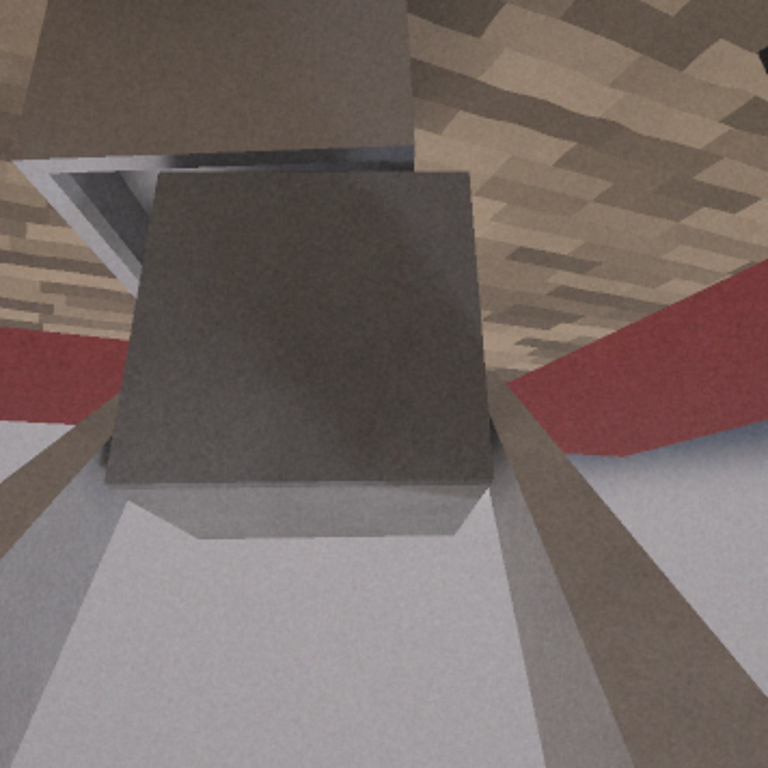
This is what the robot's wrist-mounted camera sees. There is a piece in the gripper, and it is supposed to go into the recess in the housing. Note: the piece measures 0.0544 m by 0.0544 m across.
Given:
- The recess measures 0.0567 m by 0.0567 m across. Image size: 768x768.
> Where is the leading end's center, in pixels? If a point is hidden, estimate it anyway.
(325, 247)
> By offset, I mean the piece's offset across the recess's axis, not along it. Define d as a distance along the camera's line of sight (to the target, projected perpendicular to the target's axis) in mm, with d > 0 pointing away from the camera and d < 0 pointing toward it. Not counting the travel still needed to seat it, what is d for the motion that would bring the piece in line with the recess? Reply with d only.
6
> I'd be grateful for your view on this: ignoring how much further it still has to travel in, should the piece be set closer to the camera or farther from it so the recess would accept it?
farther
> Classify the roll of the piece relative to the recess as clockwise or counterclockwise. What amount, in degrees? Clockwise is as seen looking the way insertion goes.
clockwise, 2 deg
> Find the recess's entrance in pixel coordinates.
(253, 246)
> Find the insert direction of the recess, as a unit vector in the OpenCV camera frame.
[-0.04, -0.91, 0.41]
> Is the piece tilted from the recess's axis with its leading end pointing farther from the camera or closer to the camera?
farther
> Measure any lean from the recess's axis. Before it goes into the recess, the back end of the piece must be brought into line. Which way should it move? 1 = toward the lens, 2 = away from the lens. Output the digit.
2
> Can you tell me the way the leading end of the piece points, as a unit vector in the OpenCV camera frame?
[-0.02, -0.89, 0.46]
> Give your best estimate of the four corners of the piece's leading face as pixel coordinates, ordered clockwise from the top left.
(163, 171), (465, 171), (441, 301), (224, 303)
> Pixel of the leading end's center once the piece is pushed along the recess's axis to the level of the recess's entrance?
(325, 234)
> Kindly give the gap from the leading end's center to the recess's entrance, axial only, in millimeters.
3 mm
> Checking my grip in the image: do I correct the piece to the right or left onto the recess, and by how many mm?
Left, 15 mm
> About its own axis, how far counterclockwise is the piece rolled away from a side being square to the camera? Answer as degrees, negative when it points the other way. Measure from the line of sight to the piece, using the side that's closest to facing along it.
5
